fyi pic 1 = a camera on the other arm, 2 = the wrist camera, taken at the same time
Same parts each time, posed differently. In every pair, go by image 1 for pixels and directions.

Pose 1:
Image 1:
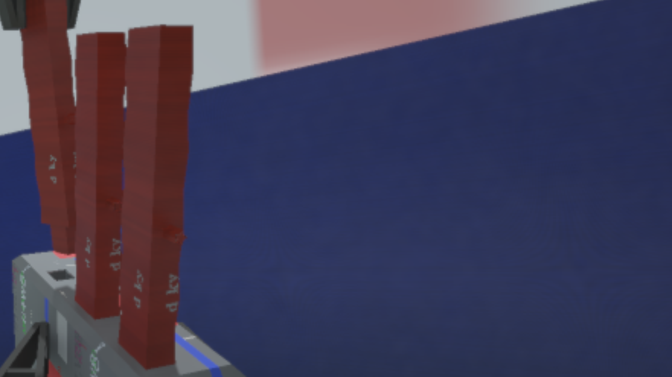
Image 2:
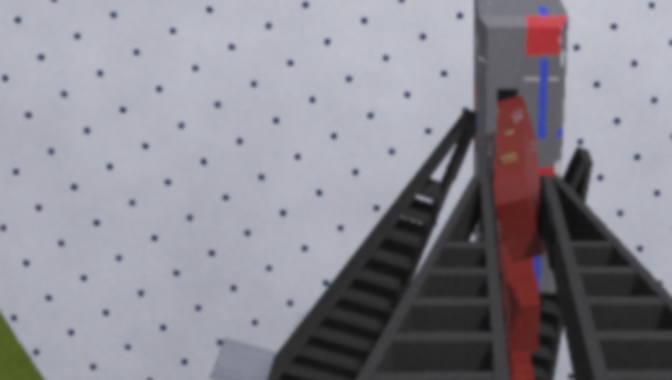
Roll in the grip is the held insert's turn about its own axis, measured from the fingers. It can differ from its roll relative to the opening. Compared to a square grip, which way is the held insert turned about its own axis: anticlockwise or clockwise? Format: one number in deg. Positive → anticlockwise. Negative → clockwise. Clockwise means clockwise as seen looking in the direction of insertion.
17

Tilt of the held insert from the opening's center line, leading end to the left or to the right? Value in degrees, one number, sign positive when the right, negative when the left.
6

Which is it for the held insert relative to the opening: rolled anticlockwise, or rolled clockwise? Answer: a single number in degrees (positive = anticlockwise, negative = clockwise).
18

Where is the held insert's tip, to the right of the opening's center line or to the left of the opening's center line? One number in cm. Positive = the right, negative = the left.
0.19

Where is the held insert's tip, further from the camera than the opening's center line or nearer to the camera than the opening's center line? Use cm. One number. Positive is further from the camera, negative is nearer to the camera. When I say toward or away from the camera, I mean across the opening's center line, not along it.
0.09
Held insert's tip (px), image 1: (67, 252)
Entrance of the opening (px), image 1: (61, 274)
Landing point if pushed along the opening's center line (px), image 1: (67, 273)
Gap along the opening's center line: 0.65 cm

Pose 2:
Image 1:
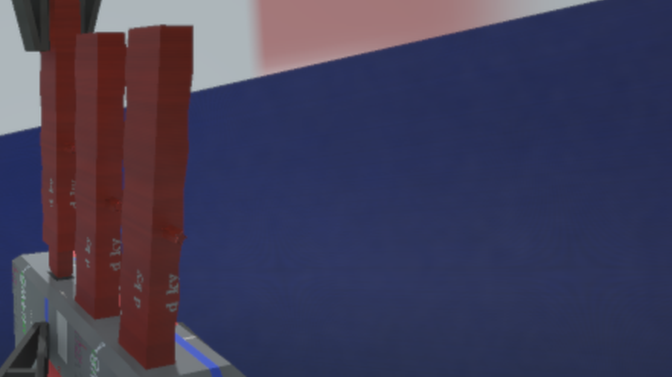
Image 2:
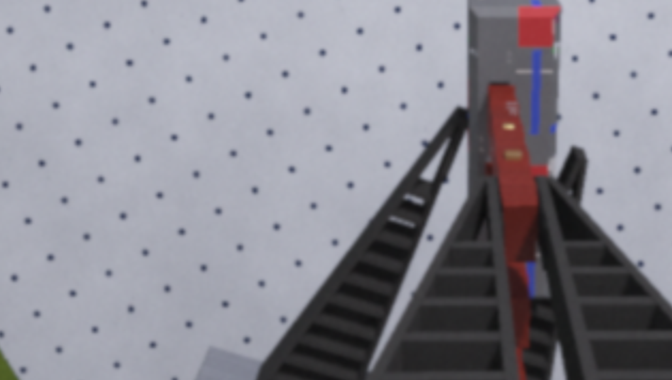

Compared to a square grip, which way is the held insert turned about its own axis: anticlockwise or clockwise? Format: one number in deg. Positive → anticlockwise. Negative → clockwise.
0

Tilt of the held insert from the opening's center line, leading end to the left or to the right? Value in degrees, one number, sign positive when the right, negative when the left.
0

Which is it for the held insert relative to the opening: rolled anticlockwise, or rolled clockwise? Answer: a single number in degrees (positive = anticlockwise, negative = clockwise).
0

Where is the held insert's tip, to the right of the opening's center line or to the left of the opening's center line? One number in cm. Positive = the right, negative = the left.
0.00

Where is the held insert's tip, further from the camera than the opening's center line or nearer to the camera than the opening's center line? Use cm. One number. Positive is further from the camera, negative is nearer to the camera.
0.00
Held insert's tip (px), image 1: (61, 273)
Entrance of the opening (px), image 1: (61, 274)
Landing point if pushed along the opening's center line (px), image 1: (61, 274)
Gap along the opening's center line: 0.05 cm

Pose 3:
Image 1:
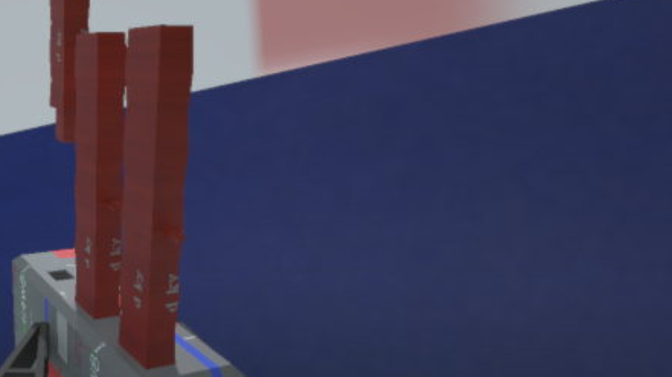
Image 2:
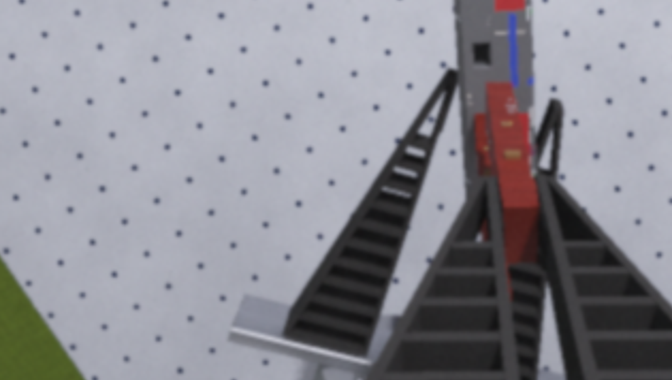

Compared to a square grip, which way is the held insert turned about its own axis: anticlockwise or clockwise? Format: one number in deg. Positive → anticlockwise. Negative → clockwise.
0

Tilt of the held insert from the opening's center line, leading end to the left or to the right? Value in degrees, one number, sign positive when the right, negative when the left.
-1

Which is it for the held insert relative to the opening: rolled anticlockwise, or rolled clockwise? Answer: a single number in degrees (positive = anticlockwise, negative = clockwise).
-3

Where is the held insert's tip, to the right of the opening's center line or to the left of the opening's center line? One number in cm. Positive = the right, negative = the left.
0.21

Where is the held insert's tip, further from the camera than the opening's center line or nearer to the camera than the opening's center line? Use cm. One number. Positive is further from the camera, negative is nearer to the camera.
0.20
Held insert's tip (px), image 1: (68, 141)
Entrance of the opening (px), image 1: (61, 274)
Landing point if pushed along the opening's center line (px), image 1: (68, 272)
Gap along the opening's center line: 3.76 cm
